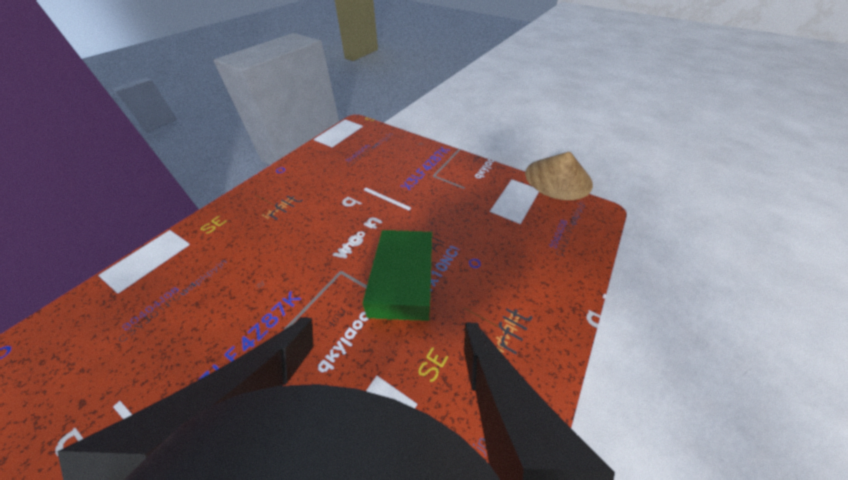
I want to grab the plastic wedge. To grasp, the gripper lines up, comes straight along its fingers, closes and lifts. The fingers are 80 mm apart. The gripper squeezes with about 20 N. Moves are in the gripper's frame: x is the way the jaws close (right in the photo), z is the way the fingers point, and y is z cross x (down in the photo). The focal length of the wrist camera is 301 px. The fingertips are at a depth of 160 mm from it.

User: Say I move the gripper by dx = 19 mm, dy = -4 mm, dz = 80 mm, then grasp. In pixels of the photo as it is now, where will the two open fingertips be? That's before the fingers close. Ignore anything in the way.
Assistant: (375, 281) and (477, 284)

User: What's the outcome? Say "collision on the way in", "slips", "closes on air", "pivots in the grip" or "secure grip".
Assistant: collision on the way in

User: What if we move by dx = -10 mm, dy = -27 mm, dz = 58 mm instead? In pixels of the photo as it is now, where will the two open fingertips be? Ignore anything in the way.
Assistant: (328, 257) and (442, 261)

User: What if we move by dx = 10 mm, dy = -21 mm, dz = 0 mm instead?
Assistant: (330, 296) and (484, 300)
